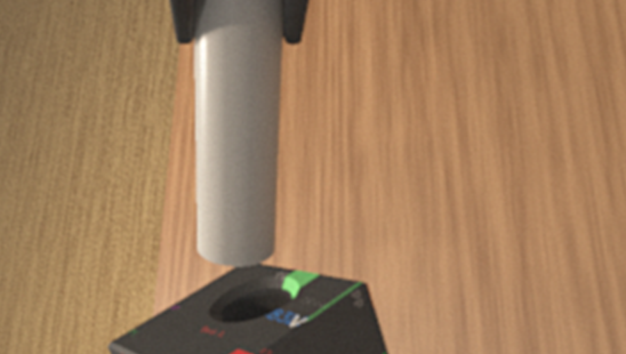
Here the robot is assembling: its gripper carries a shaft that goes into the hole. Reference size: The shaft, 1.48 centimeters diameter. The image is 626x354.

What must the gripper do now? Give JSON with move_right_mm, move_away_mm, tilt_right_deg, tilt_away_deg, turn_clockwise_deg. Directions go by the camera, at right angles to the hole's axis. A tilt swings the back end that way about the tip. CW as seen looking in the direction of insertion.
{"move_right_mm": -0.1, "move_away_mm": 1.7, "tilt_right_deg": -17, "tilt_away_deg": 11, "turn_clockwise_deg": 0}
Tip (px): (236, 247)
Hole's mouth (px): (253, 298)
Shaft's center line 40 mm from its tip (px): (238, 35)
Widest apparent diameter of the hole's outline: 76 px
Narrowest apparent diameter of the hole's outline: 30 px
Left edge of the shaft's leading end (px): (197, 249)
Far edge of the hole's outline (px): (248, 284)
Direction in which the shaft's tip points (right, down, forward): [0.00, 0.92, 0.40]
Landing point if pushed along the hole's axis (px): (255, 301)
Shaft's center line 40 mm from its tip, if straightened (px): (166, 44)
